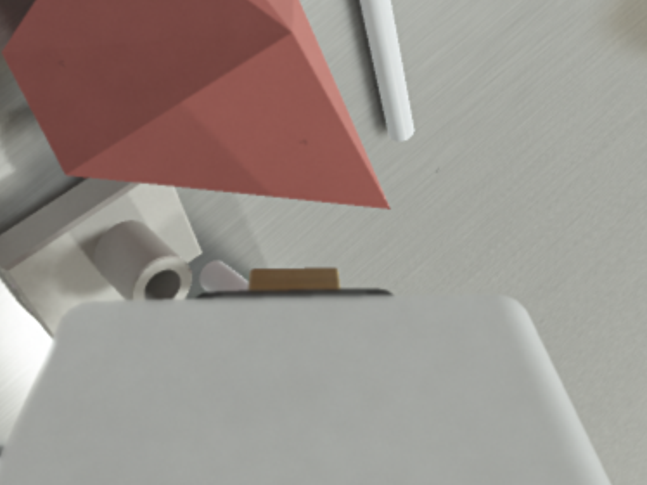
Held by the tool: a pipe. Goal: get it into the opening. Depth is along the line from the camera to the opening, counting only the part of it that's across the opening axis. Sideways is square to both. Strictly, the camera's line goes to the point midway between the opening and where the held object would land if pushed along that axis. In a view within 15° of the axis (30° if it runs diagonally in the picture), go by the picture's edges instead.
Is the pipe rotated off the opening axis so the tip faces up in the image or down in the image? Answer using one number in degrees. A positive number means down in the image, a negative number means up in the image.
2

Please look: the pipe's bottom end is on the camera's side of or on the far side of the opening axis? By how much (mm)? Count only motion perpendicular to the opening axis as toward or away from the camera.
5.9 mm to the far side

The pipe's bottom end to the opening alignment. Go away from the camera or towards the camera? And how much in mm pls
5.9 mm towards

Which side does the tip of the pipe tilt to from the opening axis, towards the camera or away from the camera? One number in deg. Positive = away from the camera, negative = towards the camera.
11

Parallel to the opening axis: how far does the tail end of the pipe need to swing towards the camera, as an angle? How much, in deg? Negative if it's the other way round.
-11

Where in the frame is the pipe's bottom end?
(214,276)

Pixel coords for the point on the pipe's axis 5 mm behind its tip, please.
(225,284)

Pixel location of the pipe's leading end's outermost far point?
(223,285)

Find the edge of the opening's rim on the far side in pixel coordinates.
(173,298)

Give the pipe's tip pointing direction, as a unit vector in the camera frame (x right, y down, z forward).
[-0.55, -0.48, 0.68]

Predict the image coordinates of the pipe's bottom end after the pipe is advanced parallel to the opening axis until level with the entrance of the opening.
(207,269)
